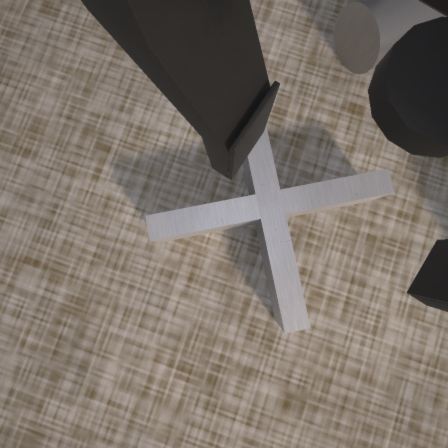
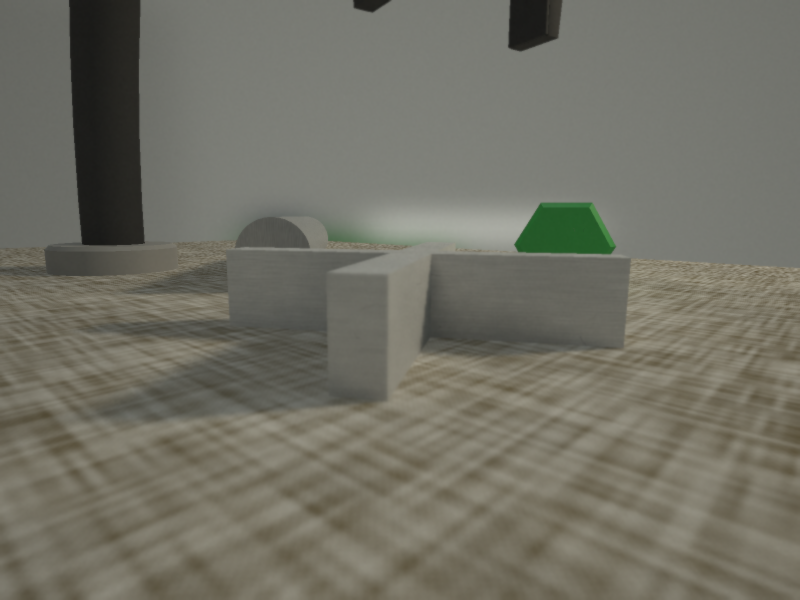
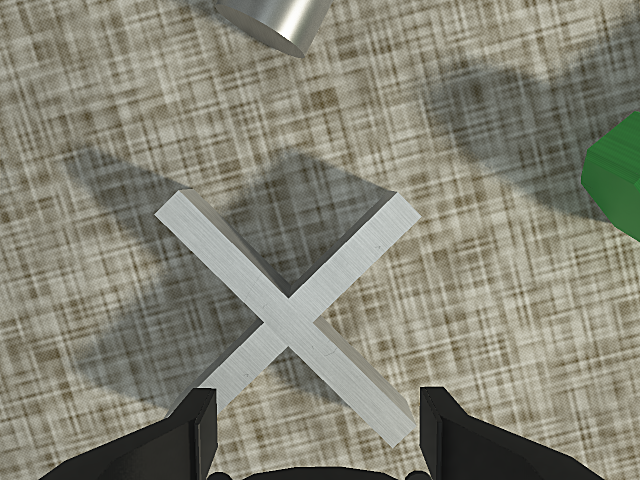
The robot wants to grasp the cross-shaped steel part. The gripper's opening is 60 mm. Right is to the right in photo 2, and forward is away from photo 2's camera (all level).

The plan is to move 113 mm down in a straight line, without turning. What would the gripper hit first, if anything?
The cross-shaped steel part
